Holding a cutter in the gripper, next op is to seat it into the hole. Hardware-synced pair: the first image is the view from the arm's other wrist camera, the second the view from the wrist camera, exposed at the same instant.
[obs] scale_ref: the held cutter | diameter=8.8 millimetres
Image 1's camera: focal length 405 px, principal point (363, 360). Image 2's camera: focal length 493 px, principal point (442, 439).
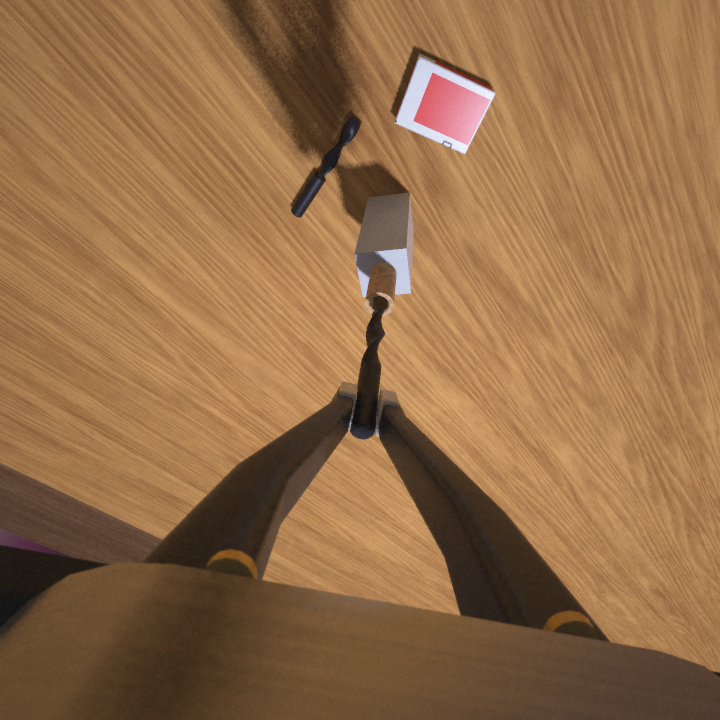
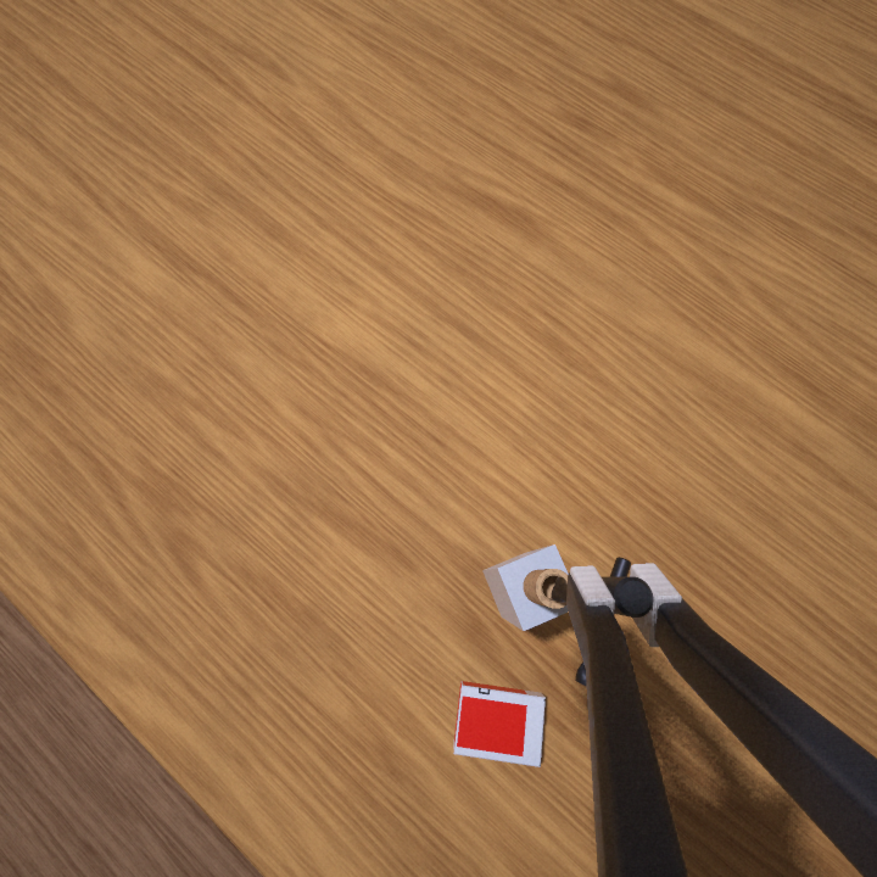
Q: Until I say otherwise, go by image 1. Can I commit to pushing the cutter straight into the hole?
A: Yes. It's lined up and straight, so slide it straight in.
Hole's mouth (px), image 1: (379, 304)
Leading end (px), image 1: (378, 312)
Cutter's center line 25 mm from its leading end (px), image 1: (373, 345)
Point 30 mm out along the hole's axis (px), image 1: (373, 343)
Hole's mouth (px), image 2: (554, 588)
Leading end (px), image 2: (558, 589)
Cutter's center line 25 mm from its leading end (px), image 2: (577, 591)
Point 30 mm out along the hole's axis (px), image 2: (576, 590)
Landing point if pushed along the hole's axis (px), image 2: (554, 588)
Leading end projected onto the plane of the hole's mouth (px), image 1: (379, 304)
